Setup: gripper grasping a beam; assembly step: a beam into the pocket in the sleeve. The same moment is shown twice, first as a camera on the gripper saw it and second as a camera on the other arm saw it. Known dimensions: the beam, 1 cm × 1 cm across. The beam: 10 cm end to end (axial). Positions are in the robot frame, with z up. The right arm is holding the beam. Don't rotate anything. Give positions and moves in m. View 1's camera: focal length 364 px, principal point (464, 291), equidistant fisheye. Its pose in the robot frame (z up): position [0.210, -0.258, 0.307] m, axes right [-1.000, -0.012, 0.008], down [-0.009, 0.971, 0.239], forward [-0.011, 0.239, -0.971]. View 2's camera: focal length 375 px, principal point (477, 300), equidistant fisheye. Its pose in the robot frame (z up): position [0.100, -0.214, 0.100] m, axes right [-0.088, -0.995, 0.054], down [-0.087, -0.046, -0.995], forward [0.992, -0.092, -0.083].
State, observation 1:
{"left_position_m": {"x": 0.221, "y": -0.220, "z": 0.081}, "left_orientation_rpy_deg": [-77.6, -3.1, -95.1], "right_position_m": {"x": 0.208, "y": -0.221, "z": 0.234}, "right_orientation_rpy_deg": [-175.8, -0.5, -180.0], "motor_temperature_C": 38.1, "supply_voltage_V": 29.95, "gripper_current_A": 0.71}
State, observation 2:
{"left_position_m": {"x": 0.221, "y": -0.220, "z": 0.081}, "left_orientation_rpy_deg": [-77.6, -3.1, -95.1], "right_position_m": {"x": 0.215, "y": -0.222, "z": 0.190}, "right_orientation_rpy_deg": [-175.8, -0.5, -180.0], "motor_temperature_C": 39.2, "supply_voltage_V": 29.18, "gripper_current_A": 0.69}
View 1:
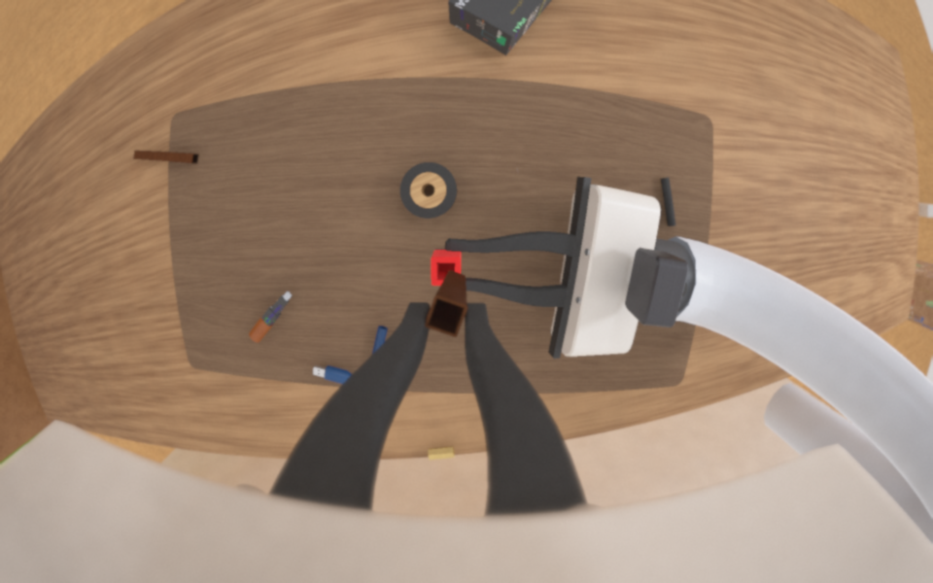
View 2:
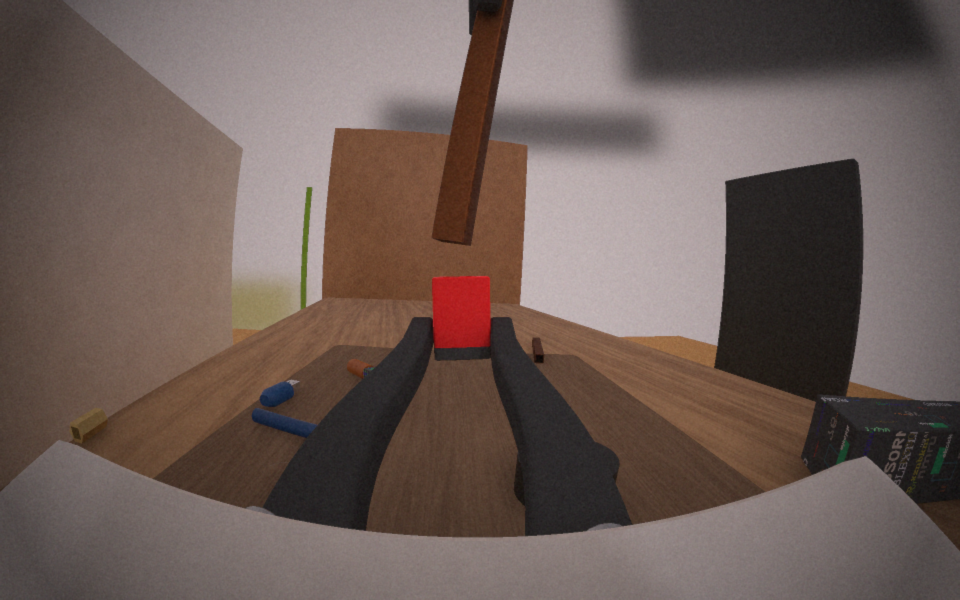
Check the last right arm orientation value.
[-175.8, -0.5, -180.0]

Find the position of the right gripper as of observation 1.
{"x": 0.208, "y": -0.221, "z": 0.234}

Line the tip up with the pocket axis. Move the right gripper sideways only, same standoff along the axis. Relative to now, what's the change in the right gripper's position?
{"x": 0.005, "y": -0.003, "z": 0.000}

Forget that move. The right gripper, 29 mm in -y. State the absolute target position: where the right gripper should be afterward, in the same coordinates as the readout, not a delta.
{"x": 0.215, "y": -0.251, "z": 0.190}
